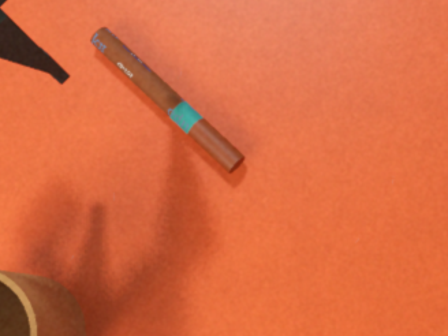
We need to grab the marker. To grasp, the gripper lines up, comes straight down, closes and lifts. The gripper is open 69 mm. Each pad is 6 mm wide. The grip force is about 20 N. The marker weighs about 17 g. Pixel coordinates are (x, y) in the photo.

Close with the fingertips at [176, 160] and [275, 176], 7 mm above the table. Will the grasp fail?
Yes.
